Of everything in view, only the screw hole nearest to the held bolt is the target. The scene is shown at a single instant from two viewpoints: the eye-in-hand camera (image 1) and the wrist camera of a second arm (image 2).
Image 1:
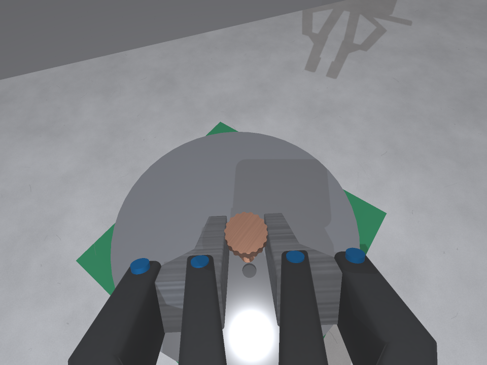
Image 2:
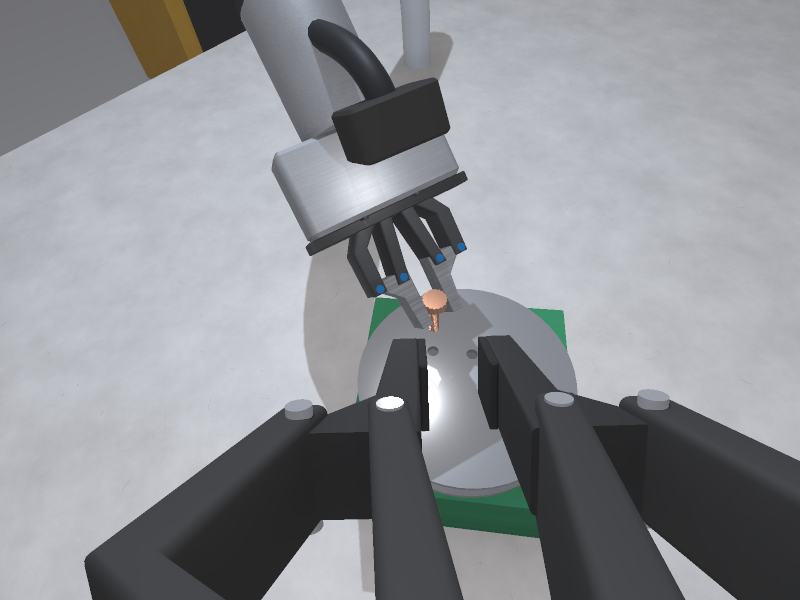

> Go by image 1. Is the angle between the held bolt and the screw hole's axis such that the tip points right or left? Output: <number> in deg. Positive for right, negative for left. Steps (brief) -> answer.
Tip at [247, 256]
30 mm back along its center line: [246, 232]
If it were straight, that would be at [246, 232]
The difference has a component of 0.6 px left
At about 3.04 px/mm, that's 0.6 / 3.04 = 0.2 mm
Its back end leans asin(0.2 / 30) = 0° that way
=> 0

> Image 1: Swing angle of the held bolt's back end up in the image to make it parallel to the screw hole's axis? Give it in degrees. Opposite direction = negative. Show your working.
Tip at [247, 256]
30 mm back along its center line: [246, 232]
If it were straight, that would be at [246, 232]
The difference has a component of 0.5 px down in the image
At about 2.92 px/mm, that's 0.5 / 2.92 = 0.2 mm
Its back end leans asin(0.2 / 30) = 0° that way
=> 0
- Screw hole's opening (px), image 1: [249, 270]
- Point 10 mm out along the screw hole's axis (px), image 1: [249, 266]
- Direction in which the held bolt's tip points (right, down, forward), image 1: [0.03, 0.50, 0.86]
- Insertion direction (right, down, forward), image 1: [0.03, 0.51, 0.86]
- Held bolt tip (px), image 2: [434, 328]
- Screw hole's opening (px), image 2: [433, 351]
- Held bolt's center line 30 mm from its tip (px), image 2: [434, 299]
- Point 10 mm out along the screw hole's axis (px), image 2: [433, 343]
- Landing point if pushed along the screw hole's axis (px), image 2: [433, 350]
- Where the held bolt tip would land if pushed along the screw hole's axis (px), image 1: [248, 270]
